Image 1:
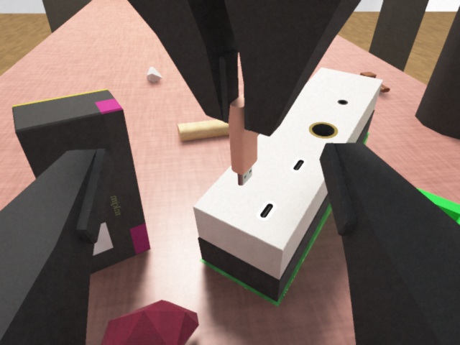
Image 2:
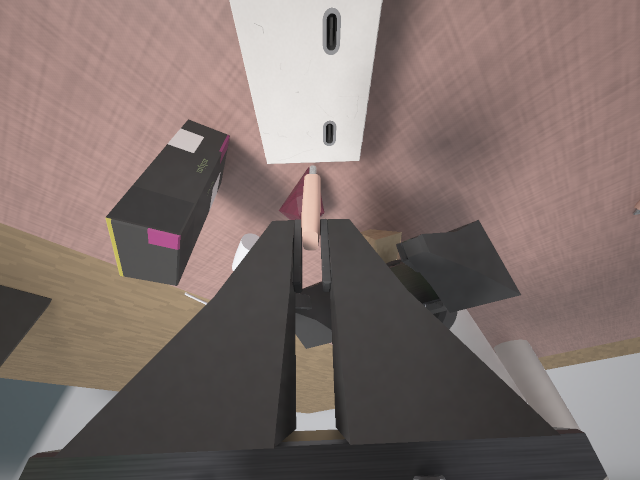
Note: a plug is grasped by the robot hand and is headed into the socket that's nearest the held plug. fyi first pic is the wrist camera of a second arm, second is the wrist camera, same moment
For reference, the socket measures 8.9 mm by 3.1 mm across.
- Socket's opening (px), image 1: (266, 210)
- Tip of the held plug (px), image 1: (245, 179)
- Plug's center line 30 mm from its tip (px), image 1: (242, 108)
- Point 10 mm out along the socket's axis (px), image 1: (267, 194)
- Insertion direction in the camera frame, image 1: [0.05, 0.73, 0.68]
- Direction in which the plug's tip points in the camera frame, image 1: [0.06, 0.77, 0.63]
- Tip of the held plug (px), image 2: (313, 174)
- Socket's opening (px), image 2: (329, 133)
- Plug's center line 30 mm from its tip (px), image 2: (310, 234)
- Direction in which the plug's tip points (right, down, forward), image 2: [0.01, -0.79, 0.62]
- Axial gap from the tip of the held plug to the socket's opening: 1.88 cm
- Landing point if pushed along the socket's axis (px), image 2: (312, 145)
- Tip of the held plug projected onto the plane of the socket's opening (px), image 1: (245, 211)
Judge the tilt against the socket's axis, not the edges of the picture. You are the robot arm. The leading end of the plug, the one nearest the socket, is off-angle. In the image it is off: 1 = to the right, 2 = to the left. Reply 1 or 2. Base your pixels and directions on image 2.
1
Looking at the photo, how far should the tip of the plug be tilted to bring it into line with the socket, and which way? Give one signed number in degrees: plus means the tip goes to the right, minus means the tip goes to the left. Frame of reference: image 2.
-2°
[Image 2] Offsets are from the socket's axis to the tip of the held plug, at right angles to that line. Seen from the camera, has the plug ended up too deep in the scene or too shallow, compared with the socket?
Too deep
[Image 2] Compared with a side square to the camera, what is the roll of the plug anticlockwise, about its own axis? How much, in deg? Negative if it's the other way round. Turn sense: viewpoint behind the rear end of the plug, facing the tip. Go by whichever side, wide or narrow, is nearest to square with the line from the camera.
3
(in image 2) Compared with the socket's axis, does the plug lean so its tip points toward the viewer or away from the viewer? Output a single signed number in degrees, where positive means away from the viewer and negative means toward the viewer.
3
